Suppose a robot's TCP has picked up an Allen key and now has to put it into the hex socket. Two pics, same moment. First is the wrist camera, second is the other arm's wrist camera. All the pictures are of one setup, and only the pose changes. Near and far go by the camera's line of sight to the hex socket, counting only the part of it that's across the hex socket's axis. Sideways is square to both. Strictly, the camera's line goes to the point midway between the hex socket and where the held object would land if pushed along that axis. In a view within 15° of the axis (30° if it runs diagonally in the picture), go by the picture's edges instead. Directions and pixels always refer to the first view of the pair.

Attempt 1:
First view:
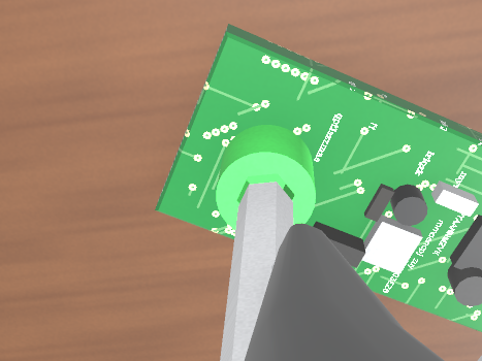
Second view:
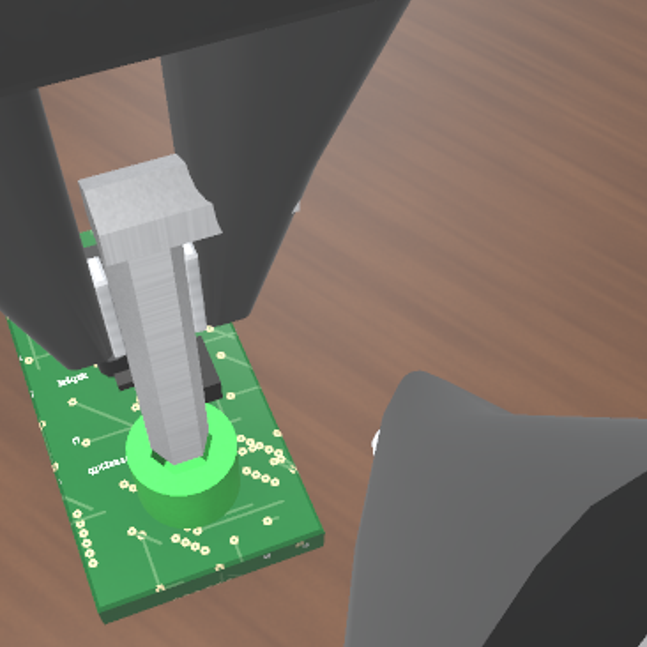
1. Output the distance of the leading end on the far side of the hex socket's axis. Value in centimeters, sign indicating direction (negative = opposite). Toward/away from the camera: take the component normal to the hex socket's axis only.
0.0
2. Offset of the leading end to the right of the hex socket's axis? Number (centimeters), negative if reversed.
0.0
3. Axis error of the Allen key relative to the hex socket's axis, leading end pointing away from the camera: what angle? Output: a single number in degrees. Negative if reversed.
0
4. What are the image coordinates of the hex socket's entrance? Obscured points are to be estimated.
(265,197)
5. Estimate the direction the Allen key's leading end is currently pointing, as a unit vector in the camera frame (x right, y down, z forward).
[0.02, -0.49, 0.87]
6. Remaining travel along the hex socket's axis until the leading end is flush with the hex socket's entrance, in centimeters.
0.2 cm

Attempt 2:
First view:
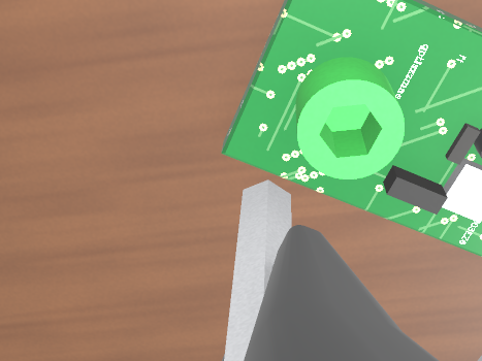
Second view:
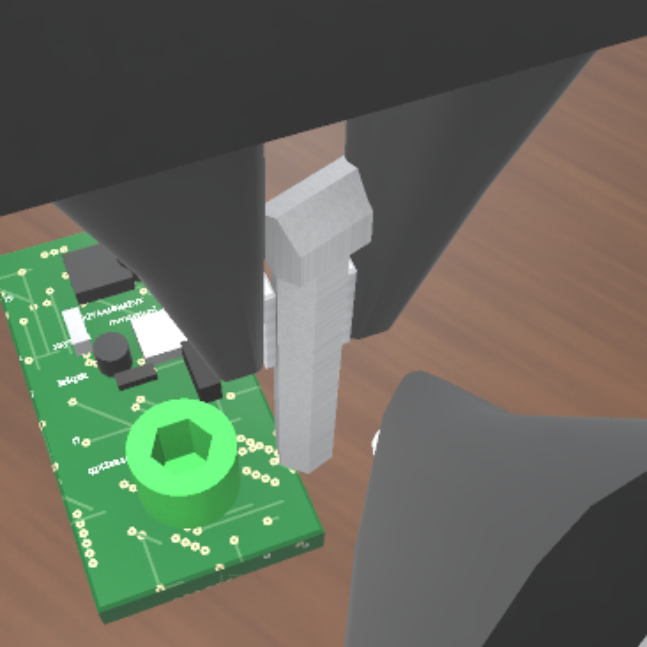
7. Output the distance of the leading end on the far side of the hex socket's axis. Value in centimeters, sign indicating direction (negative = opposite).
1.1
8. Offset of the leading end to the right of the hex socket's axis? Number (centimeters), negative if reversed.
-1.5
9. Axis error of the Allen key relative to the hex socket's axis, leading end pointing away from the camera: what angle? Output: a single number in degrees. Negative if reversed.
0
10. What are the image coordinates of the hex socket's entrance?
(350,131)
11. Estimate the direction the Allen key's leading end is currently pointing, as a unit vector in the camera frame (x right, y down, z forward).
[0.02, -0.48, 0.87]
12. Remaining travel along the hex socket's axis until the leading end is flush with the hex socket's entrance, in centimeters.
0.0 cm

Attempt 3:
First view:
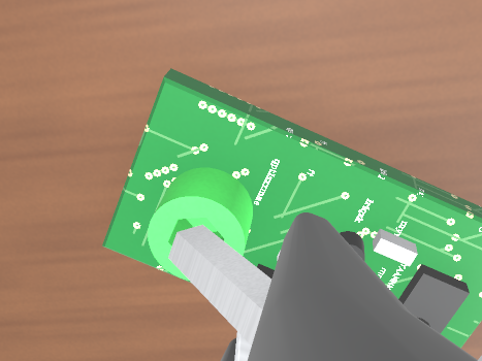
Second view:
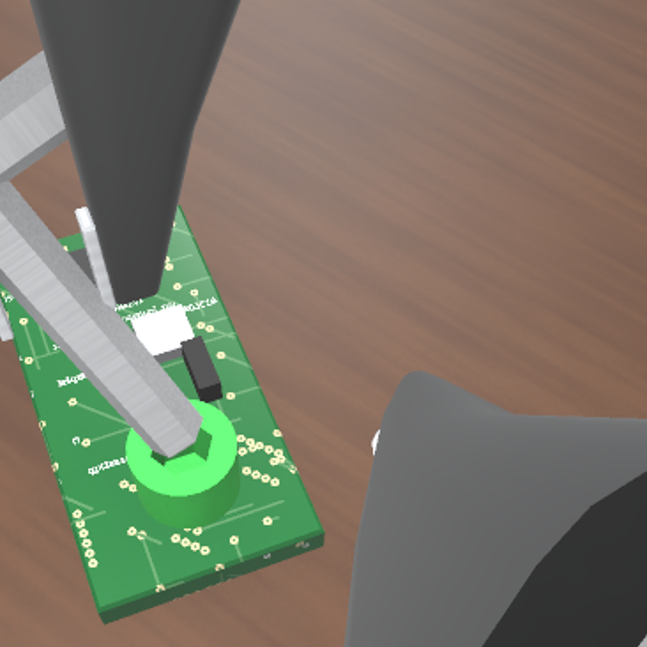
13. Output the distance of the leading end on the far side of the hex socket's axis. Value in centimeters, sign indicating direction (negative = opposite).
0.0
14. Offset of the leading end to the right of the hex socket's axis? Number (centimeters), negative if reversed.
0.0
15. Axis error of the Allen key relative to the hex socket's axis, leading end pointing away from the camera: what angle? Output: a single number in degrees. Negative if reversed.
22
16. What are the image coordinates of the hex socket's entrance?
(196,240)
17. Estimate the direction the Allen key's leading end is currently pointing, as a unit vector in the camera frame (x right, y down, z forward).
[-0.43, -0.26, 0.86]
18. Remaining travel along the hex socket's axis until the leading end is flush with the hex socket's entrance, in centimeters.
0.3 cm

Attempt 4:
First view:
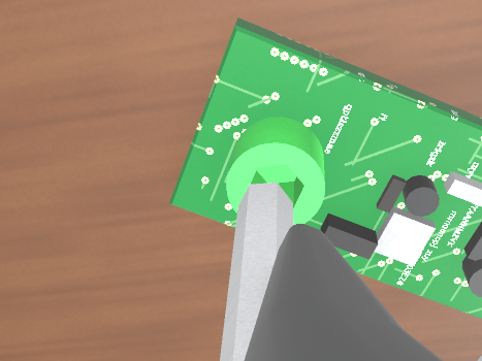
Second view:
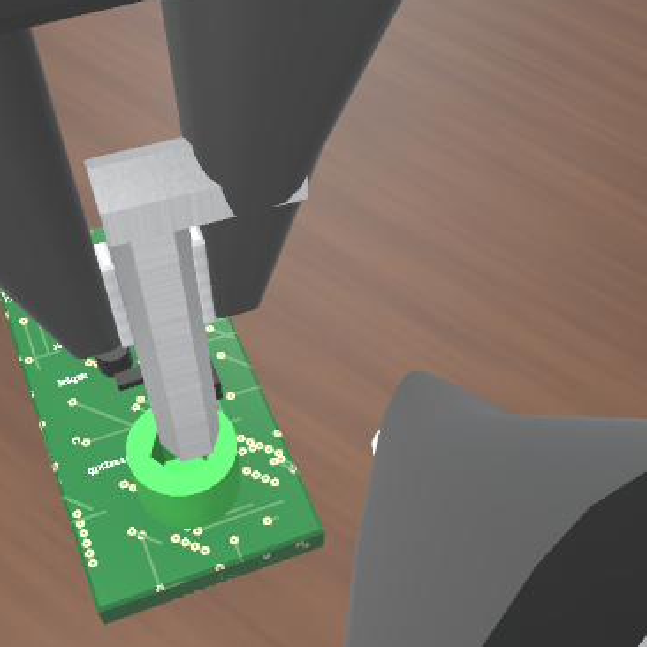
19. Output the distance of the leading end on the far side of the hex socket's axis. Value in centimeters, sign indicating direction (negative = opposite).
0.1
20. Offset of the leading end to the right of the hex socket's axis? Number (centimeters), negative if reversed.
-0.1
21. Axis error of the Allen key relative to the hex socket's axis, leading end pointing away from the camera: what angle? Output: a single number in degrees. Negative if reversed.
0
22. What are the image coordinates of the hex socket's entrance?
(275,188)
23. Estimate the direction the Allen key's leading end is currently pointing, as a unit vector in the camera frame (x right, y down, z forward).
[0.02, -0.48, 0.87]
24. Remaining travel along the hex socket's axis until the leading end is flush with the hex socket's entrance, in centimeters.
0.3 cm

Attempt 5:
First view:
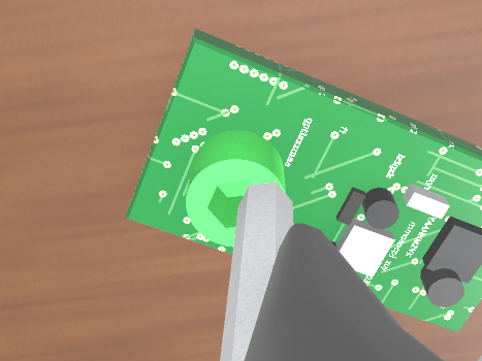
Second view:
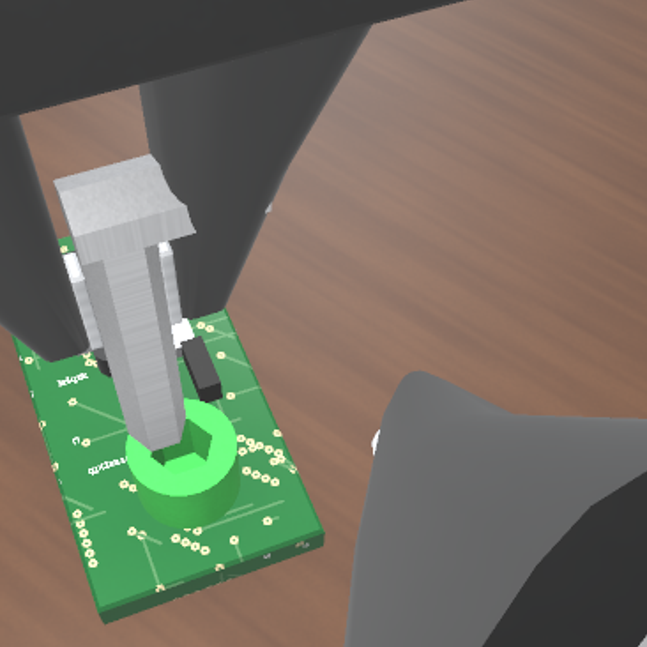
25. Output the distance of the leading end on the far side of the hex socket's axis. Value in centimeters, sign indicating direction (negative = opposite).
-0.1
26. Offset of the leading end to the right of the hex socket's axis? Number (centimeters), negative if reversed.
0.5
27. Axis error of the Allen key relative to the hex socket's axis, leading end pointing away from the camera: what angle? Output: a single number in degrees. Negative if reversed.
1
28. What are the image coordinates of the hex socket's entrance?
(236,204)
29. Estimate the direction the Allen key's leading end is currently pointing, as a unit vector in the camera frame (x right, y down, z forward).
[0.02, -0.48, 0.87]
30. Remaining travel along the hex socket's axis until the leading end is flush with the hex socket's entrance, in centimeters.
0.0 cm
